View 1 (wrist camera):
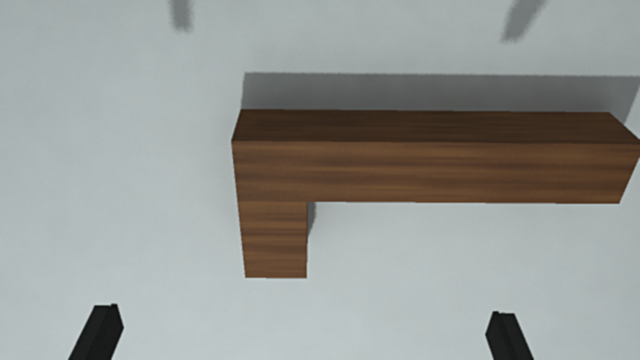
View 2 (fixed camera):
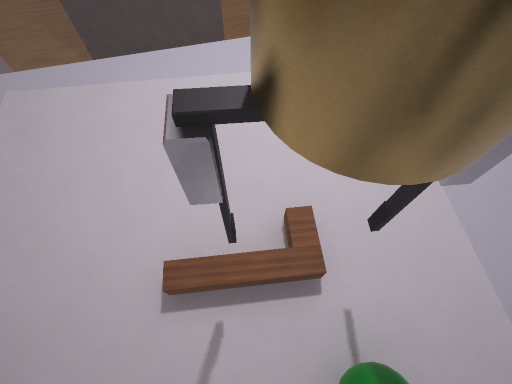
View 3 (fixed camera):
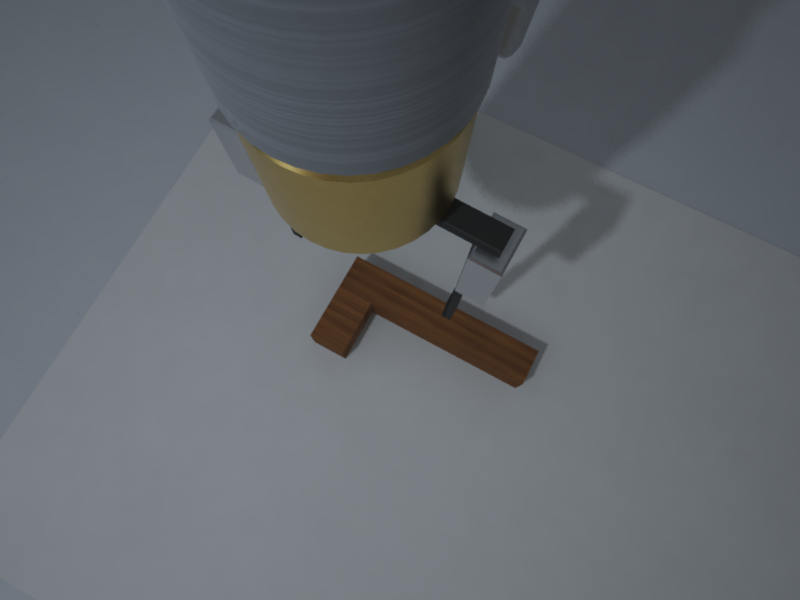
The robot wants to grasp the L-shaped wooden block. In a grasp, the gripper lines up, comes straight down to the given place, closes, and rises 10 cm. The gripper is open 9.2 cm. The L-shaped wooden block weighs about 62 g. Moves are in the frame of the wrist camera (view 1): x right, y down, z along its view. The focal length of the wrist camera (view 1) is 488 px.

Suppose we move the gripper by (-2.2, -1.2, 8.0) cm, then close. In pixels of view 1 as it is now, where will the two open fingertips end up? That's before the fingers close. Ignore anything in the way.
(145, 231) and (368, 237)

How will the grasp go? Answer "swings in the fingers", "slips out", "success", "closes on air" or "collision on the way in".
success
